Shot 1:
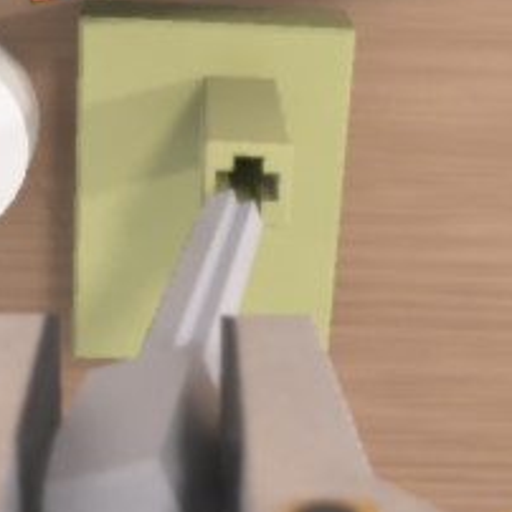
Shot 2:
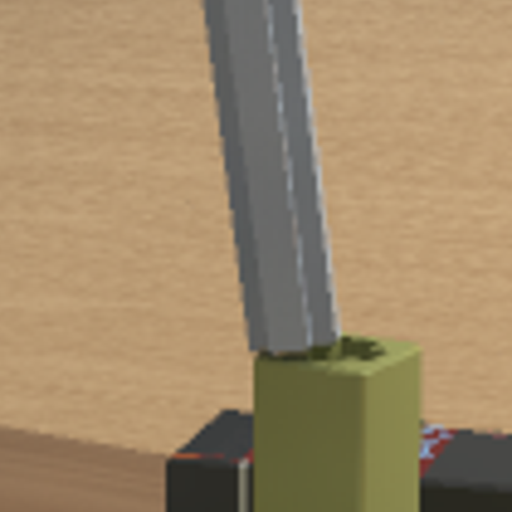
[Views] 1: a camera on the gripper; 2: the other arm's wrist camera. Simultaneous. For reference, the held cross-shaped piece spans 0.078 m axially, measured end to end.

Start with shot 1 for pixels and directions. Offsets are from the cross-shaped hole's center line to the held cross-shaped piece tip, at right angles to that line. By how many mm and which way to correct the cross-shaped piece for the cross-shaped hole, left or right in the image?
2.8 mm right

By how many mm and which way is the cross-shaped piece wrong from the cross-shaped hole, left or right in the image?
2.8 mm left

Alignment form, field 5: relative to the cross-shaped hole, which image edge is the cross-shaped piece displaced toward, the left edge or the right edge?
Left edge

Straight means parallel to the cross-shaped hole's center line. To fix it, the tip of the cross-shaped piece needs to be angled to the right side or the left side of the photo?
It needs to be angled to the left side.

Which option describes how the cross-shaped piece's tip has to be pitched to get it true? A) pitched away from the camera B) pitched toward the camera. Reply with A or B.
B

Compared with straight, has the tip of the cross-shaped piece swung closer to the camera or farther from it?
farther

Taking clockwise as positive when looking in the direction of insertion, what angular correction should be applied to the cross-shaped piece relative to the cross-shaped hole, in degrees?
23°

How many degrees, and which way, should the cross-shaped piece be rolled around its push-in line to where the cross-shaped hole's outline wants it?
23° clockwise.

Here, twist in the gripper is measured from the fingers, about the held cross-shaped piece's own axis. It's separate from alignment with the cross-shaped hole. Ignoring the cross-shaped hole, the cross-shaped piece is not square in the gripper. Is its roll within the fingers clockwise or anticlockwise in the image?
Anticlockwise

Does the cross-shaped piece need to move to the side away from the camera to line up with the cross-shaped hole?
No

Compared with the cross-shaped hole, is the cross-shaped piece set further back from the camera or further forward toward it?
Further back

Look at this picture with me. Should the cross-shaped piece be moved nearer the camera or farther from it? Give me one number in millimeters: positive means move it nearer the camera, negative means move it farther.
+4.3 mm
